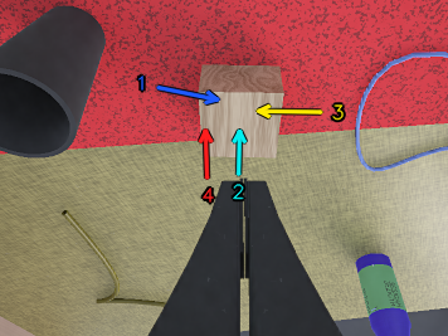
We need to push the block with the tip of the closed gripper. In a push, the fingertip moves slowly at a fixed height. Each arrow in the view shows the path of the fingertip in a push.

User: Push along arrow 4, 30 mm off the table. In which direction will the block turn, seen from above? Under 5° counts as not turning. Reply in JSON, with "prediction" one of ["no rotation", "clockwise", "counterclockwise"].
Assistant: {"prediction": "clockwise"}
